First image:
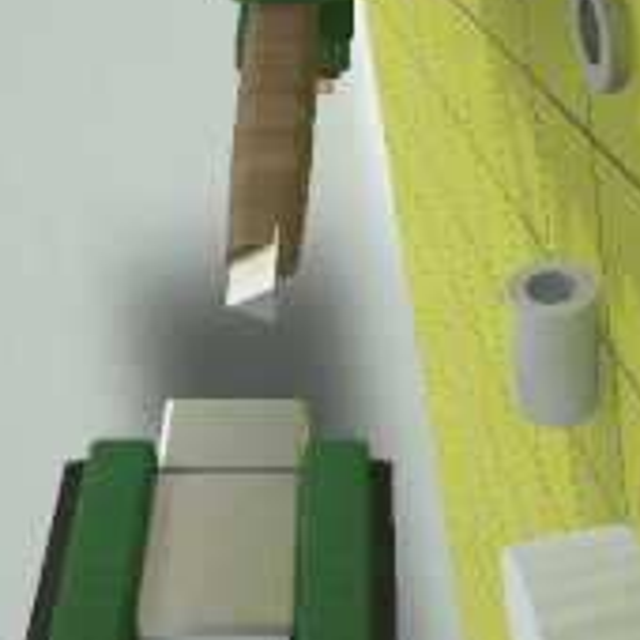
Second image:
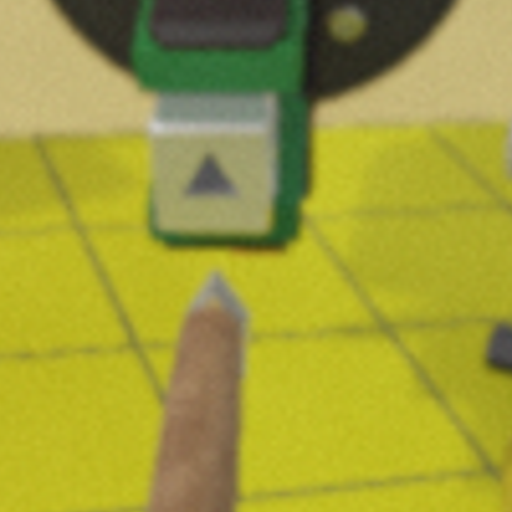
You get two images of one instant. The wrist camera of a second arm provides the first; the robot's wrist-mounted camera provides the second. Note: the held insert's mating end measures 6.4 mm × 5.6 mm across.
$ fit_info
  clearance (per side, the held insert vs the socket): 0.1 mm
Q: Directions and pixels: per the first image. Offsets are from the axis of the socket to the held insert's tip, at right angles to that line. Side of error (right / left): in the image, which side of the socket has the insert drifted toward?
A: Right

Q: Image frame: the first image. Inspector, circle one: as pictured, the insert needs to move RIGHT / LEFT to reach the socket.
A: Left

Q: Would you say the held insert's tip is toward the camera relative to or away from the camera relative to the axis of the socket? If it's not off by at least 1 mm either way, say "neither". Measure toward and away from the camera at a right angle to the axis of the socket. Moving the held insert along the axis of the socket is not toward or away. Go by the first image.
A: away
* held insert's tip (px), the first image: (259, 306)
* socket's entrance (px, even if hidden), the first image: (239, 437)
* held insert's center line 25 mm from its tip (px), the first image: (270, 167)
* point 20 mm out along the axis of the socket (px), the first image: (253, 294)
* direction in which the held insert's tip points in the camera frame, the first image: [0.00, 0.64, -0.77]
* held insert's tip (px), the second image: (217, 296)
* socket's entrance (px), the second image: (210, 181)
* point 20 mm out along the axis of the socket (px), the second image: (196, 291)
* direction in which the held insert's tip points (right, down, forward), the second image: [0.02, -0.63, 0.78]
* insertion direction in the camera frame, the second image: [0.02, -0.63, 0.78]
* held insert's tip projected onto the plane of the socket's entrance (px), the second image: (229, 186)
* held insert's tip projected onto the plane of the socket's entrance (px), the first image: (246, 450)
